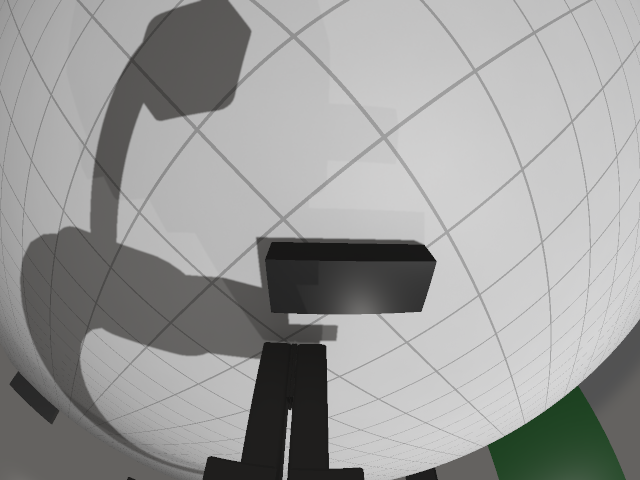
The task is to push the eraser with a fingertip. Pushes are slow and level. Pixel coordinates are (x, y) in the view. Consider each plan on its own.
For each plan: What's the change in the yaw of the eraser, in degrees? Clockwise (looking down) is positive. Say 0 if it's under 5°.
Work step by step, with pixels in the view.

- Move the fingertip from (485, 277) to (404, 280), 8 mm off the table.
Center of mass: (350, 279)
The line of the push goes through the center of mass.
That leaves almost no lever to turn it.
Answer: 0

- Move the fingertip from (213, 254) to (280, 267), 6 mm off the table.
Center of mass: (350, 279)
The line of the push goes through the center of mass.
That leaves almost no lever to turn it.
Answer: 0

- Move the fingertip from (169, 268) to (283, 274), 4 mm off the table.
Center of mass: (350, 279)
The line of the push goes through the center of mass.
That leaves almost no lever to turn it.
Answer: 0

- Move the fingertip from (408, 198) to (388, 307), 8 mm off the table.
Center of mass: (350, 279)
Looking along the push, its line passes 17 mm left of the center of mass.
Pushing on the left turns it clockwise.
Answer: 47

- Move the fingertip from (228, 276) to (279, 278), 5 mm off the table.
Center of mass: (350, 279)
Looking along the push, its line passes 1 mm right of the center of mass.
That leaves almost no lever to turn it.
Answer: 0
